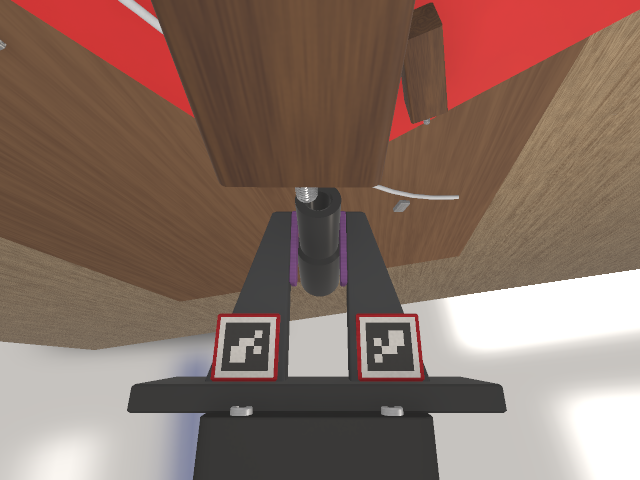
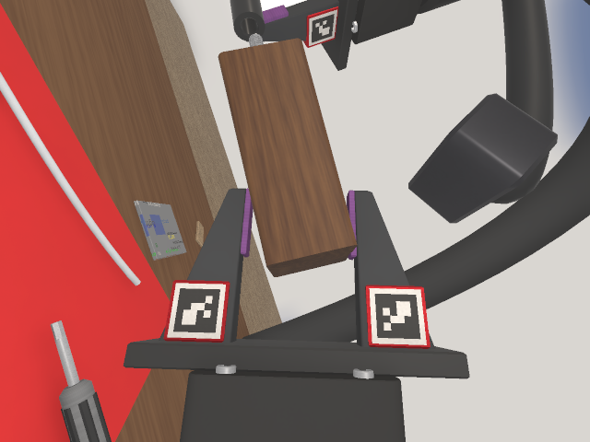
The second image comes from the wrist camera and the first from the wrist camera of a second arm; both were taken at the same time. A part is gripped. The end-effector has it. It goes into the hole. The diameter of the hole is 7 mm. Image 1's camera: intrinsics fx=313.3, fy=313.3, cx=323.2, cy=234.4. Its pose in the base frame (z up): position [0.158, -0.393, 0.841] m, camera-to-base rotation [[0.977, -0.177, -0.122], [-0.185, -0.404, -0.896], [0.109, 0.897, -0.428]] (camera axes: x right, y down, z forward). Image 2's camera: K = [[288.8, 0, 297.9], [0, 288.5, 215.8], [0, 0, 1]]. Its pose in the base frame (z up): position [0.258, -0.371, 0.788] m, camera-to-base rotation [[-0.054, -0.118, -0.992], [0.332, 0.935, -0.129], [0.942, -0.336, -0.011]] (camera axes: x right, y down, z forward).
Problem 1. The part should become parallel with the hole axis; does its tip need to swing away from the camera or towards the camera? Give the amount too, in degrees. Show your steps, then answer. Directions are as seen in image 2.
Tip at (255, 39)
50 mm back along its center line: (279, 136)
If it were straight, that would be at (272, 137)
The difference has a component of 0.2 px towards the camera
At about 1.58 px/mm, that's 0.2 / 1.58 = 0.1 mm
Its tail end leans asin(0.1 / 50) = 0° that way
Answer: 0°
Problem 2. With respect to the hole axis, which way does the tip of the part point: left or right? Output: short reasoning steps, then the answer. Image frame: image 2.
Tip at (255, 39)
50 mm back along its center line: (279, 136)
If it were straight, that would be at (272, 137)
The difference has a component of 7.3 px right
At about 2.68 px/mm, that's 7.3 / 2.68 = 2.7 mm
Its tail end leans asin(2.7 / 50) = 3° that way, so its tip points left
Answer: Left
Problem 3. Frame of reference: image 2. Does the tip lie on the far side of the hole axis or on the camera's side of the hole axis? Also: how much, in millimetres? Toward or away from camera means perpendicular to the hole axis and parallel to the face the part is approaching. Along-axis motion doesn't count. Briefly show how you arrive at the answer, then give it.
Image 2: tip at (255, 39), hole at (249, 27)
Image 1: tip at (306, 194), hole at (318, 199)
Let g be the gap along the axis, d the offset away from image 2's camera, and s the offset to the right in image 2
s ≈ 1.6 mm
In image 2 it looks 4.7 mm out along the axis: 0.61 g + 0.8 d - 0.01 s = 4.7
In image 1 it looks -3.0 mm across the axis (right is positive): -1.0 d - 0.03 s = -3.0
Solving: g = 3.9 mm, d = 3.0 mm
Answer: 3.0 mm to the far side
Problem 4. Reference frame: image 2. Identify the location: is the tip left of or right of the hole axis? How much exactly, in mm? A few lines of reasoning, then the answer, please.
Tip at (255, 39), hole at (249, 27)
Gap along the axis ≈ 3.8 mm
Pushed straight in, it lands at (254, 33)
Its miss has a component of 3.6 px right
Scale that way ≈ 2.34 px/mm
Offset = 3.6 / 2.34 = 1.5 mm
Answer: 1.5 mm right
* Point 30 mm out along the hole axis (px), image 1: (316, 103)
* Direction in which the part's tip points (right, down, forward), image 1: [0.00, 0.51, 0.86]
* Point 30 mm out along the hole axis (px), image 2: (258, 82)
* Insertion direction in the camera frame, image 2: [-0.17, -0.93, 0.32]
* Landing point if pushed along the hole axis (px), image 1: (307, 203)
